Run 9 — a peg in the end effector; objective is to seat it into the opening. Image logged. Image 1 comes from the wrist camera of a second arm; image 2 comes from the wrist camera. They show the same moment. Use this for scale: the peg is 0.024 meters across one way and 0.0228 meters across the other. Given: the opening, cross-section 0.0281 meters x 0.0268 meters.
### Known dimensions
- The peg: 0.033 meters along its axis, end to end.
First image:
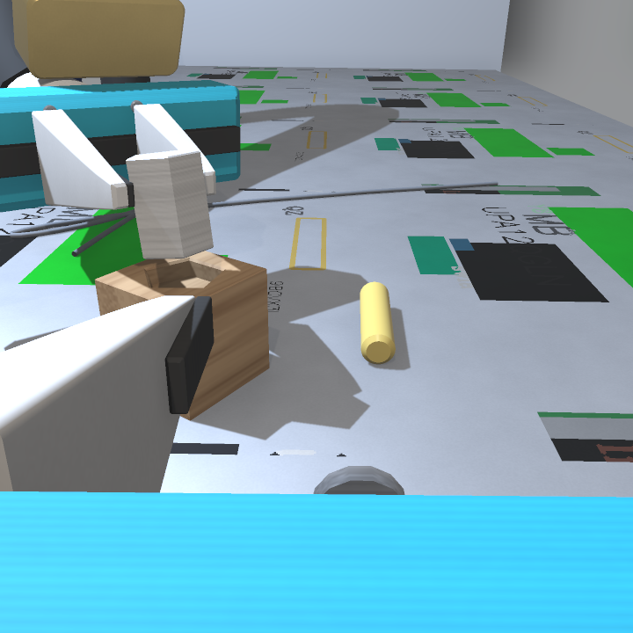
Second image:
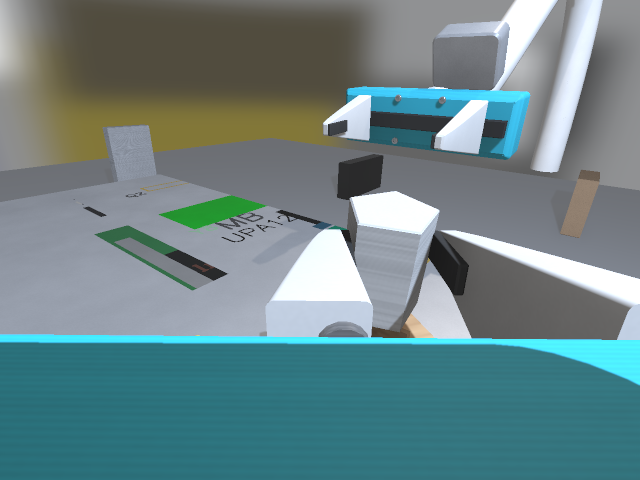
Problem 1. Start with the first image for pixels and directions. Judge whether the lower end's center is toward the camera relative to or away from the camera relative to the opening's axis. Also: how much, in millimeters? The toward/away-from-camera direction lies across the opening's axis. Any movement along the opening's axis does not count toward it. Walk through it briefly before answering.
The first image: lower end at [177, 251], opening at [182, 273]
The second image: lower end at [377, 304], opening at [365, 340]
Let g be the gap along the axis, d the offset away from the first image's camera, and s the offset to the right in the first image
s ≈ -1.2 mm
In the first image it looks 7.7 mm out along the axis: 0.93 g + 0.38 d = 7.7
In the second image it looks 11.2 mm out along the axis: 0.78 g - 0.61 d + 0.14 s = 11.2
Solving: g = 10.4 mm, d = -5.3 mm
Answer: toward, 5.3 mm

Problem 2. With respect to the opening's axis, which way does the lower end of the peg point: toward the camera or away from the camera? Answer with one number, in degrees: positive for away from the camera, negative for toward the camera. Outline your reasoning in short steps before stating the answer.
Lower end at [177, 251]
30 mm back along its center line: [163, 162]
If it were straight, that would be at [169, 164]
The difference has a component of 2.7 px away from the camera
At about 0.7 px/mm, that's 2.7 / 0.7 = 3.9 mm
Its upper end leans asin(3.9 / 30) = 7° that way, so its lower end points toward the camera
Answer: -7

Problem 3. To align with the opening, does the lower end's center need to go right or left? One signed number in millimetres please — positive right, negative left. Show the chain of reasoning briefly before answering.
Lower end at [177, 251], opening at [182, 273]
Gap along the axis ≈ 10.5 mm
Pushed straight in, it lands at [179, 279]
Its miss has a component of 3.4 px left
Scale that way ≈ 2.87 px/mm
Offset = 3.4 / 2.87 = 1.2 mm
Answer: 1.2

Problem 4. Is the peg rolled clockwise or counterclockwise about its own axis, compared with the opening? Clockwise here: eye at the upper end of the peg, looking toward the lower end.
clockwise

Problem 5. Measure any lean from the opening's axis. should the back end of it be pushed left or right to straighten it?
right

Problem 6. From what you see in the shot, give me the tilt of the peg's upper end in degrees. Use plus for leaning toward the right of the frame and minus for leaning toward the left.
-4°
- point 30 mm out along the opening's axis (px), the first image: [175, 191]
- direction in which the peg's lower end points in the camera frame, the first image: [0.08, 0.94, 0.34]
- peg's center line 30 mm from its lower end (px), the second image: [391, 218]
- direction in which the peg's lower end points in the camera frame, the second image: [-0.04, 0.85, 0.53]
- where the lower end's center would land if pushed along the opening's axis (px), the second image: [374, 331]

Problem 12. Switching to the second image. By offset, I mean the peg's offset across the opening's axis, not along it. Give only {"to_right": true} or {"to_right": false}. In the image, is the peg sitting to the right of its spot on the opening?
{"to_right": true}

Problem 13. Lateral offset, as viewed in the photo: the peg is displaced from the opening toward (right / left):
Right
